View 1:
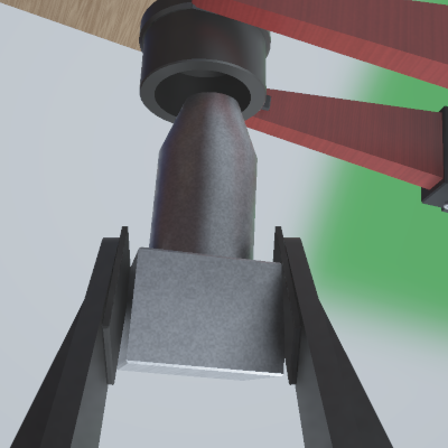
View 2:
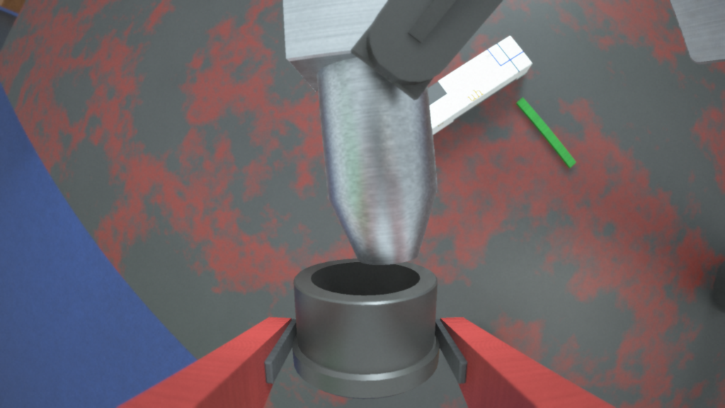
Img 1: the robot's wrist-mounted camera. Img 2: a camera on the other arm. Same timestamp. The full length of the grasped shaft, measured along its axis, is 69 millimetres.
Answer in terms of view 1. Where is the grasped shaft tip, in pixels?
[211, 105]
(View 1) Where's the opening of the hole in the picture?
[202, 97]
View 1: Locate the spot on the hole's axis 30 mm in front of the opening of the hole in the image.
[198, 195]
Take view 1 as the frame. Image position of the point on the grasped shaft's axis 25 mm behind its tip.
[205, 192]
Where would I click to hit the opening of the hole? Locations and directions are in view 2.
[365, 276]
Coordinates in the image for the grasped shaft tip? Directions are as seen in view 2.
[388, 256]
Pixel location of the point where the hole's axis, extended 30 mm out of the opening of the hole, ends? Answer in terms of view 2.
[364, 155]
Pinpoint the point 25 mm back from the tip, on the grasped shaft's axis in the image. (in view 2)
[379, 153]
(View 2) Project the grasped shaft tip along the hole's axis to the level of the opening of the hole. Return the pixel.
[388, 278]
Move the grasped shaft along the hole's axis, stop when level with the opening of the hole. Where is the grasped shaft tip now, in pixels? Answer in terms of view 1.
[212, 87]
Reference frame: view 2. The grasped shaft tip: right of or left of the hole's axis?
Right
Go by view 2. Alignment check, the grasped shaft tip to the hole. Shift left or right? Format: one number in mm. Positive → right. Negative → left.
-5.6
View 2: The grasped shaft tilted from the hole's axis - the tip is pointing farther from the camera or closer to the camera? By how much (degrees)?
1.1° closer
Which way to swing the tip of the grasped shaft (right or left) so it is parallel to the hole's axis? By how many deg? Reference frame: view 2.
5.1° left
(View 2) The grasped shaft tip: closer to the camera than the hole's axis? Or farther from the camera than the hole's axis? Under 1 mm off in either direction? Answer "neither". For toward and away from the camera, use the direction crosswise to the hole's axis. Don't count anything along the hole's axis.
Closer
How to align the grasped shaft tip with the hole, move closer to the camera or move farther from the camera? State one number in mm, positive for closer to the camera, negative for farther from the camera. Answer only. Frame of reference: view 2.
-1.7
